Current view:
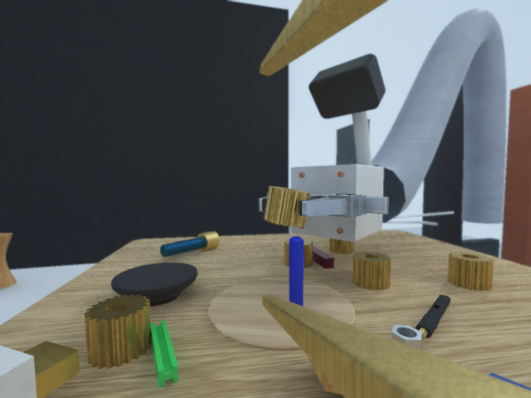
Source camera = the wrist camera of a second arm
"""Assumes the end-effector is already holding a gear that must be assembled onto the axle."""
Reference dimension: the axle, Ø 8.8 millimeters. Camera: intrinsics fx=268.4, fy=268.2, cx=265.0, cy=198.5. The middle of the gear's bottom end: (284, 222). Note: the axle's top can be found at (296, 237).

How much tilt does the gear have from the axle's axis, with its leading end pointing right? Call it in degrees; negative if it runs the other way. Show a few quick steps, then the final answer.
Leading end at (284, 222)
20 mm back along its center line: (289, 192)
If it were straight, that would be at (284, 192)
The difference has a component of 4.9 px right
At about 1.52 px/mm, that's 4.9 / 1.52 = 3.2 mm
Its tail end leans asin(3.2 / 20) = 9° that way, so its leading end points left
Answer: -9
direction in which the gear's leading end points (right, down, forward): [-0.15, 0.98, 0.10]
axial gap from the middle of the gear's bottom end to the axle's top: 7.1 mm
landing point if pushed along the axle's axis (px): (284, 232)
